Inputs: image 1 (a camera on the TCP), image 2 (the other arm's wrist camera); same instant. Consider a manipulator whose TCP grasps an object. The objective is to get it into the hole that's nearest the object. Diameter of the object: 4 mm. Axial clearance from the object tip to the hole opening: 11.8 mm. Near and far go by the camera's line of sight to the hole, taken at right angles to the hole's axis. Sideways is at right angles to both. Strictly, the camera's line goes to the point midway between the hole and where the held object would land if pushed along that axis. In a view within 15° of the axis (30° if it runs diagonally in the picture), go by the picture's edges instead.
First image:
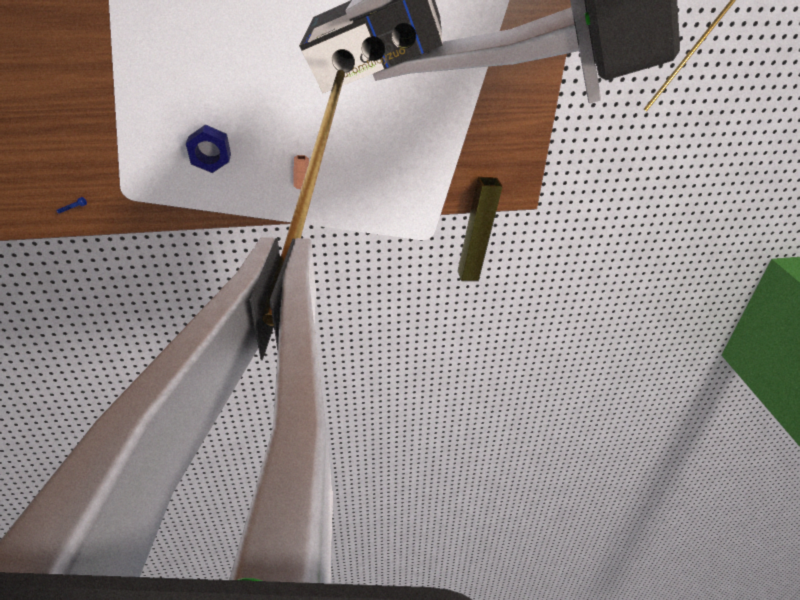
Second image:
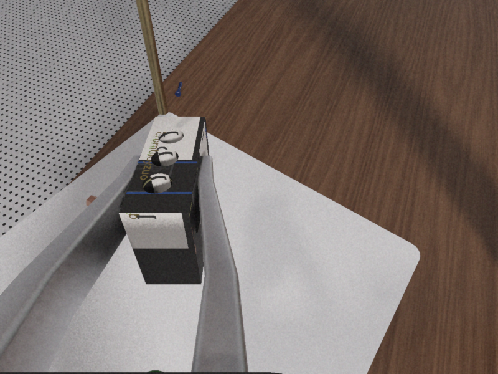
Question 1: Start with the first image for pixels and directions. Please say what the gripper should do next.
It's lined up and straight, so push it straight in.
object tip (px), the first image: (340, 73)
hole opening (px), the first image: (343, 61)
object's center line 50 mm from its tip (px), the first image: (327, 120)
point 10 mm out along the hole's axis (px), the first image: (341, 68)
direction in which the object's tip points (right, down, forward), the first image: [0.03, -0.67, 0.74]
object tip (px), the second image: (163, 112)
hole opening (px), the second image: (171, 136)
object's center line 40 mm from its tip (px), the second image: (144, 11)
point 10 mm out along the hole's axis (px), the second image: (167, 116)
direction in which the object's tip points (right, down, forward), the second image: [0.00, 0.73, 0.68]
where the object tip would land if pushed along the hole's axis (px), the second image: (167, 135)
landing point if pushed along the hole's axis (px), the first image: (343, 64)
